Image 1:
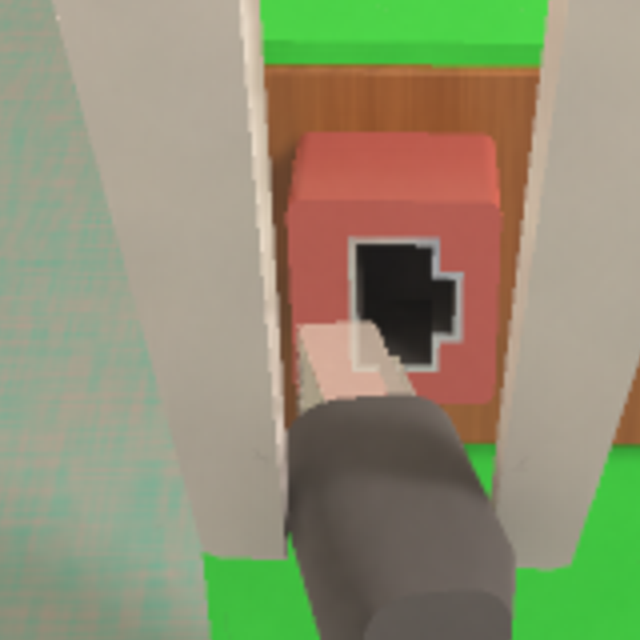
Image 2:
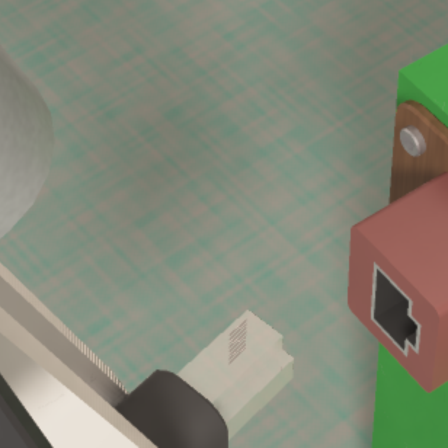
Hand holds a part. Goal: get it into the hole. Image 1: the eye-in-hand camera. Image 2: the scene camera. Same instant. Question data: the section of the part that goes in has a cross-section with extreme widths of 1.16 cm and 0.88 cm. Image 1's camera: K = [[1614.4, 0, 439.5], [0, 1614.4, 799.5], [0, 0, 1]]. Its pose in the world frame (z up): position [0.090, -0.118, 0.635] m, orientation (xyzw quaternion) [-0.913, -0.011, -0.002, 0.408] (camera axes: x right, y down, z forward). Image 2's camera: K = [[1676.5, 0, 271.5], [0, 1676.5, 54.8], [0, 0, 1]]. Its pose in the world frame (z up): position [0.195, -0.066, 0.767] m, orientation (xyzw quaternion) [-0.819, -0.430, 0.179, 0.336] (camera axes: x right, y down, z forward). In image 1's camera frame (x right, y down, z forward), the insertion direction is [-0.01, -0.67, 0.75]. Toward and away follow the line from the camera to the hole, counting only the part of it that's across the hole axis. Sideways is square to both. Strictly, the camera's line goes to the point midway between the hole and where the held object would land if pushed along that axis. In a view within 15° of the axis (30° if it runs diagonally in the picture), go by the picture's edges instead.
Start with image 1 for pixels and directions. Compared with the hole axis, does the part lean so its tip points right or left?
left
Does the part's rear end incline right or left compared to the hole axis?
right
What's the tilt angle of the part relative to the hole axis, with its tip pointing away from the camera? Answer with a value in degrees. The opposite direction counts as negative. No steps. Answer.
1
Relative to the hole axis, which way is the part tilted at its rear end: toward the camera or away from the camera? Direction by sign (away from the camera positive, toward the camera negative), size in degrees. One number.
-1
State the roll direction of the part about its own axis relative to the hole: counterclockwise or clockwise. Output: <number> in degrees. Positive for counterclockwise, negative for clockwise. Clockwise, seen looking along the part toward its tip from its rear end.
-2
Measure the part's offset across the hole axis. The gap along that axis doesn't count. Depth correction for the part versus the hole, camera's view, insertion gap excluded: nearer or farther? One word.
farther
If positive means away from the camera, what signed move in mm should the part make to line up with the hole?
+1.2 mm
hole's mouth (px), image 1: [394, 306]
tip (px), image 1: [334, 384]
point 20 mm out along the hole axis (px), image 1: [391, 406]
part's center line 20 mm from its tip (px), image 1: [380, 502]
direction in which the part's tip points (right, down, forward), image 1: [-0.22, -0.65, 0.73]
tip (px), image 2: [265, 345]
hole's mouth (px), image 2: [391, 309]
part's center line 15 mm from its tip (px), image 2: [193, 412]
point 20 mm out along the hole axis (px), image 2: [280, 378]
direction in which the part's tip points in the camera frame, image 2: [0.66, -0.53, 0.53]
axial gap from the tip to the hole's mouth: 19.1 mm
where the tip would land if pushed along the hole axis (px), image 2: [370, 281]
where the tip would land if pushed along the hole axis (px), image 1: [343, 290]
